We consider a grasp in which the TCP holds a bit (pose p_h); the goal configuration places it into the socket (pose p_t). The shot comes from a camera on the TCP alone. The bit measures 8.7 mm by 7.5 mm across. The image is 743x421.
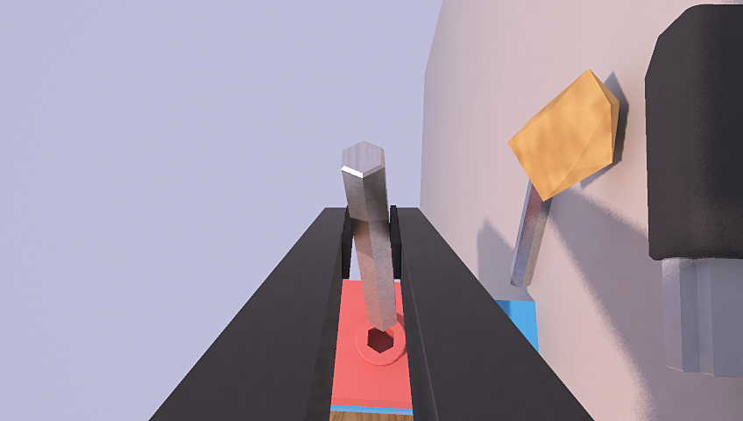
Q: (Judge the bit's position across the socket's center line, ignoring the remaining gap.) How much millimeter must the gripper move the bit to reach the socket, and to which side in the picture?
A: 1.2 mm to the left
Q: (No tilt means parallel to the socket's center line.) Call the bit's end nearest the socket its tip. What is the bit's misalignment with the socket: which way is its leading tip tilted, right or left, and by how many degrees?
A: Right, 2 degrees
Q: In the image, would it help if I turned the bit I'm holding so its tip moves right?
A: No
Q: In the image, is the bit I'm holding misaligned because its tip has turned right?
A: Yes
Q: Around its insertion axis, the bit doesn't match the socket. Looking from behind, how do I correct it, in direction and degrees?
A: Clockwise by 3°
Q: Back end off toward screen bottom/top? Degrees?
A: Toward screen top, 9°
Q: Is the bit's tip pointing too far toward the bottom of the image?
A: Yes
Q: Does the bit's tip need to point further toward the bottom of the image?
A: No
